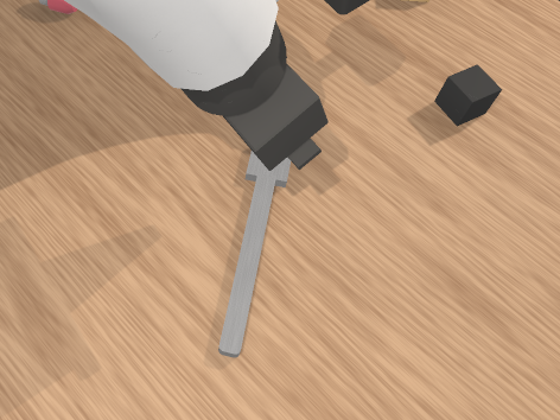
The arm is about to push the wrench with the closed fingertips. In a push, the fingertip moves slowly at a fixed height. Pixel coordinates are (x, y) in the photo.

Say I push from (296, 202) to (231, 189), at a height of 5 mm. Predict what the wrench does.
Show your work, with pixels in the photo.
In the photo, it goes mostly left.
The center of mass is at (254, 231).
The push's line passes above the center of mass.
Pushing left, above the center of mass, turns it counterclockwise.
Answer: It slides, and turns counterclockwise by about 25° (seen from above).
